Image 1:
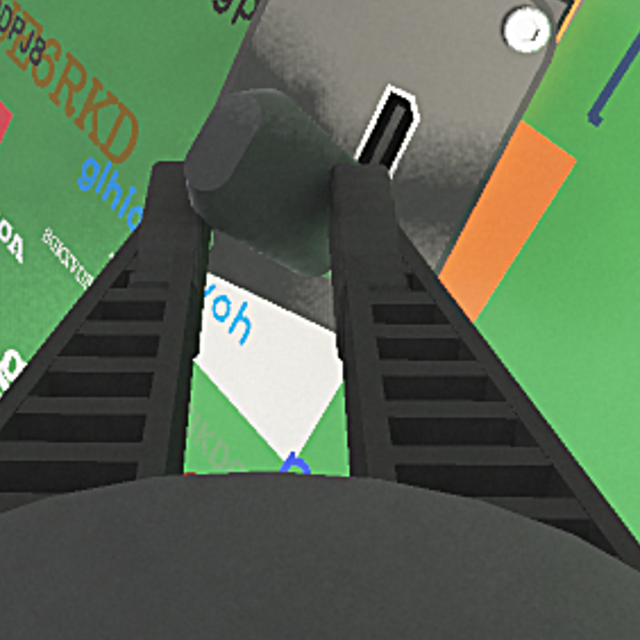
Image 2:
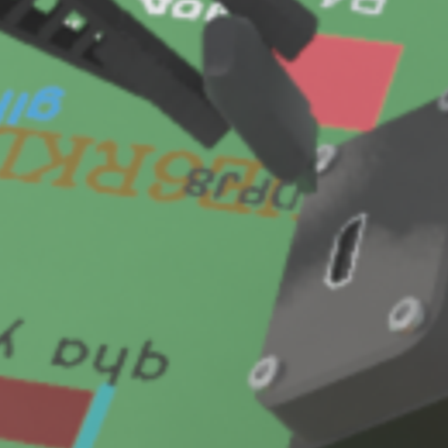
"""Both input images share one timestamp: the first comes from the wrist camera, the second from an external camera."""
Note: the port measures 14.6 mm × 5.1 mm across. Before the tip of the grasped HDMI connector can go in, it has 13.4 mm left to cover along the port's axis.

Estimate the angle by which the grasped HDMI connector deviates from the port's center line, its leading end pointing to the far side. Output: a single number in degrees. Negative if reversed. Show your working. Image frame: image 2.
If it were straight, the grasped HDMI connector would be seen about 62° from end-on
It's seen about 31° from end-on
Its back end leans 62 - 31 = 31° to the near side, so its leading end points to the far side
Answer: 31
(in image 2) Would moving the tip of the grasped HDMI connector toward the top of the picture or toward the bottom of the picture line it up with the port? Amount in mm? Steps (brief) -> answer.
Leading end at (305, 158), port at (345, 252)
Gap along the axis ≈ 13.4 mm
Pushed straight in, it lands at (354, 205)
Its miss has a component of 40.4 px toward the top of the picture
Scale that way ≈ 5.72 px/mm
Offset = 40.4 / 5.72 = 7.1 mm
Answer: 7.1 mm down
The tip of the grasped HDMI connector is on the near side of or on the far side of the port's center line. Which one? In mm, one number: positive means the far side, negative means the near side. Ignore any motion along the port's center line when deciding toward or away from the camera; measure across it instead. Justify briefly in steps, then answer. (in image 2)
Image 2: leading end at (305, 158), port at (345, 252)
Image 1: leading end at (349, 234), port at (385, 141)
Let g be the gap along the axis, d the offset away from image 2's camera, and s the offset downward in image 2
s ≈ -7.1 mm
In image 2 it looks 16.1 mm out along the axis: 0.87 g + 0.49 d = 16.1
In image 1 it looks 14.1 mm out along the axis: 0.22 g + 0.83 d - 0.52 s = 14.1
Solving: g = 13.5 mm, d = 9.0 mm
Answer: 9.0
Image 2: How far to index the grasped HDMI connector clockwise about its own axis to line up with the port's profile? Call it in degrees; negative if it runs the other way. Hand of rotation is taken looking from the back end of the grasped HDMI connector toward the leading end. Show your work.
Across its leading end, its midline runs from (293, 160) to (318, 157)
Matched to the port, that would run from (293, 160) to (318, 157)
So it's rolled about 0°
Answer: 0
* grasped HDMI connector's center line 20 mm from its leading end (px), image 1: (302, 200)
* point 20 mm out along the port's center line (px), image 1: (375, 173)
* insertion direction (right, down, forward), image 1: [0.15, -0.25, 0.96]
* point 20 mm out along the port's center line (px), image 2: (271, 181)
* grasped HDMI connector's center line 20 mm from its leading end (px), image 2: (268, 110)
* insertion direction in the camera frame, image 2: [0.64, 0.68, 0.35]
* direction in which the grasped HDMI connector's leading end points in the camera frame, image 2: [0.32, 0.55, 0.77]
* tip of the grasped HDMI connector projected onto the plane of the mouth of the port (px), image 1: (357, 209)
